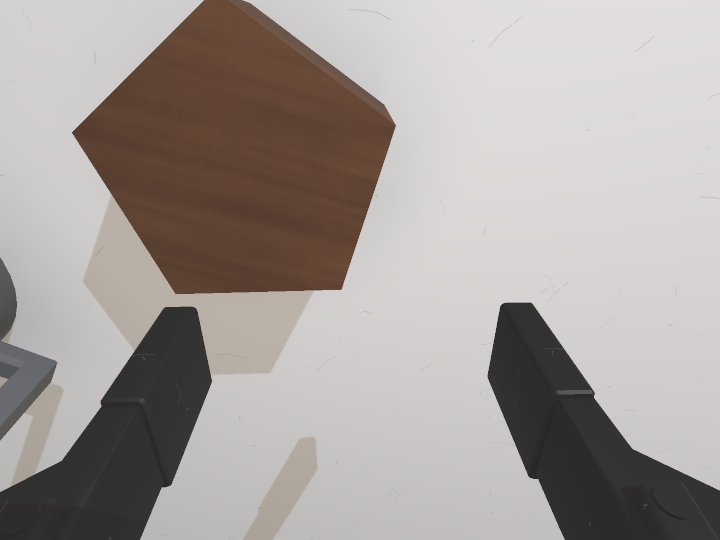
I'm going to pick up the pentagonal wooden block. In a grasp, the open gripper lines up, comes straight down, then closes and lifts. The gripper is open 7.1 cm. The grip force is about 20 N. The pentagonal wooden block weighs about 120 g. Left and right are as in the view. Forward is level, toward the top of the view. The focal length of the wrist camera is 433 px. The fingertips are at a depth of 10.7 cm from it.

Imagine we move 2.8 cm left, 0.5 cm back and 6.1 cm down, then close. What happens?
It's held firmly, and lifts cleanly.
